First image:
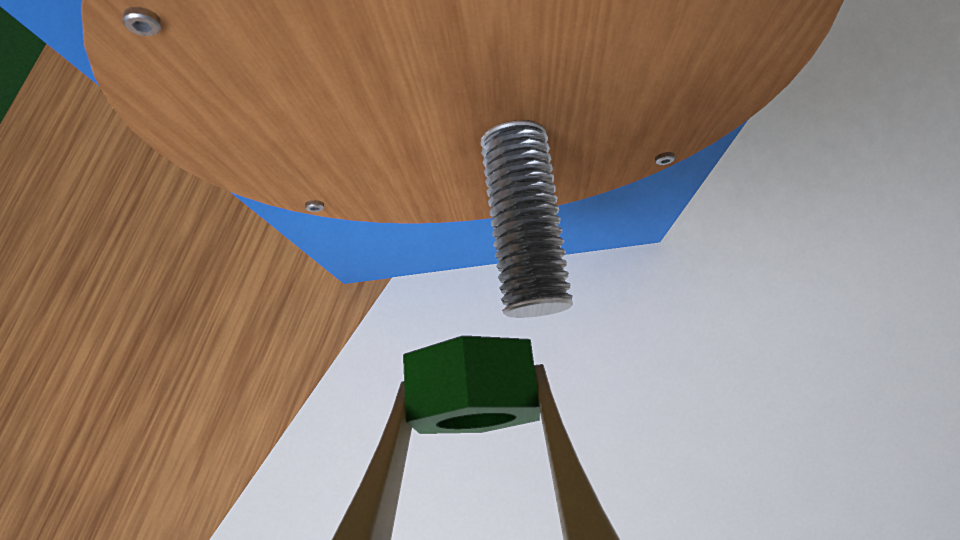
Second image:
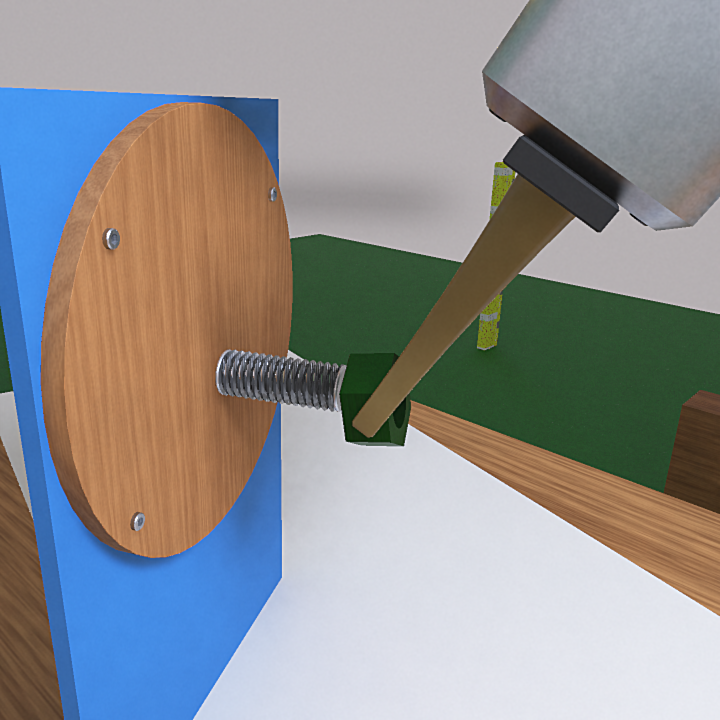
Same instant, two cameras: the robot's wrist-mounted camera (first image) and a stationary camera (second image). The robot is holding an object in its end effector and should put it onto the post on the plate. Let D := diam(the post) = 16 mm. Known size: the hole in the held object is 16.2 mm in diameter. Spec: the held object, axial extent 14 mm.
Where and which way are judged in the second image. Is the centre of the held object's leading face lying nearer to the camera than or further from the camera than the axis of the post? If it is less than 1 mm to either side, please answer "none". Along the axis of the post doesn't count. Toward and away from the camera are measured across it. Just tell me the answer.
nearer
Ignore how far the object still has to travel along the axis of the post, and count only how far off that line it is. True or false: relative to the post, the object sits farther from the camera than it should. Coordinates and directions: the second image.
False
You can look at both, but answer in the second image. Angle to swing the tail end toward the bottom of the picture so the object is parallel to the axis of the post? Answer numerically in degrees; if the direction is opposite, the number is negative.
7.8
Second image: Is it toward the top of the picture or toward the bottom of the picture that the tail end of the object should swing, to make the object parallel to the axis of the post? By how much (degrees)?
down, 7.8 deg
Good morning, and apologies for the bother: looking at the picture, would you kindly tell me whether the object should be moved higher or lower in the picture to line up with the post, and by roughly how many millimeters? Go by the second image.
Higher, by 3.1 mm
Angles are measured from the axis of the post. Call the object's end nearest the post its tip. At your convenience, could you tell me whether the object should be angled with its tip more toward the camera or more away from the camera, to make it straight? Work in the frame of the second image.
Toward
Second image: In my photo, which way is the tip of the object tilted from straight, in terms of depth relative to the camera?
Away from the camera
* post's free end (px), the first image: (538, 310)
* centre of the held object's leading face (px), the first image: (470, 355)
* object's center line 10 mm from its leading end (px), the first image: (474, 403)
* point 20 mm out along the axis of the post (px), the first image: (551, 403)
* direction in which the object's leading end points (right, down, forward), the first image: [-0.09, -0.91, 0.41]
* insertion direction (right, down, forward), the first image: [-0.11, -0.96, 0.26]
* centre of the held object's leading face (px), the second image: (355, 400)
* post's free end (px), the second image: (343, 388)
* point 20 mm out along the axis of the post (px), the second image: (404, 397)
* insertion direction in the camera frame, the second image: [-0.96, -0.13, 0.25]
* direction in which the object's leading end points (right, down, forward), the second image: [-0.95, 0.01, 0.31]
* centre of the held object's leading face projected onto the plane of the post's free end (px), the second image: (328, 396)
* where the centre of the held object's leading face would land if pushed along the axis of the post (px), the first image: (465, 316)
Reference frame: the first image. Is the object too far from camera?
No
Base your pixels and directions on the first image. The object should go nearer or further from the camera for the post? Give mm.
Further, 3.4 mm.
